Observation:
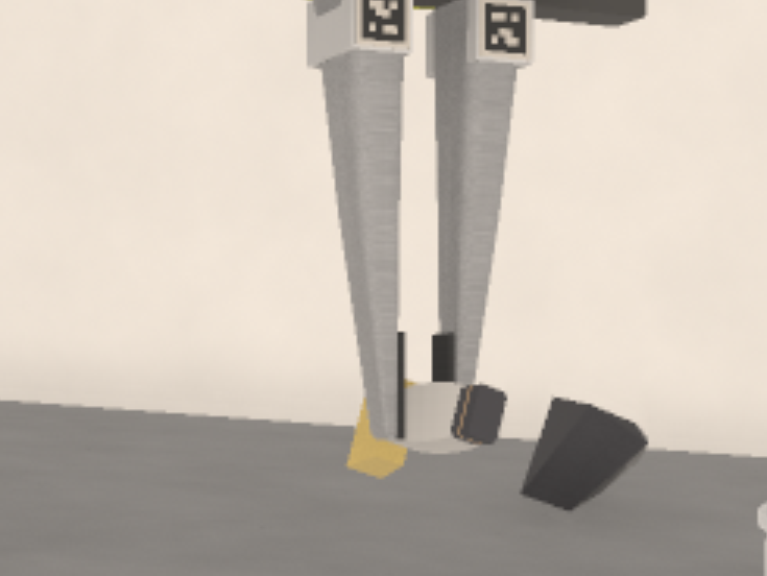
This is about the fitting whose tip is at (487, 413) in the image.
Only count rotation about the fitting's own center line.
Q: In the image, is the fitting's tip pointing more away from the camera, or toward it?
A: Toward
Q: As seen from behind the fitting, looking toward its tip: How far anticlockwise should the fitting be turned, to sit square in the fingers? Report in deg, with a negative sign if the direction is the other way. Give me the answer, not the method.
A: -17
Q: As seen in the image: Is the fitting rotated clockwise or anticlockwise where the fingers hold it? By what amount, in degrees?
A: Clockwise, 17 deg
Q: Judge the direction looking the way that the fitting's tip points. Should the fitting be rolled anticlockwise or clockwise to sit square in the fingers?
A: Clockwise
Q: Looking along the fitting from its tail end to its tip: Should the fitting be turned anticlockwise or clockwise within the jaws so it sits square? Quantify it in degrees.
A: Clockwise, 17 deg
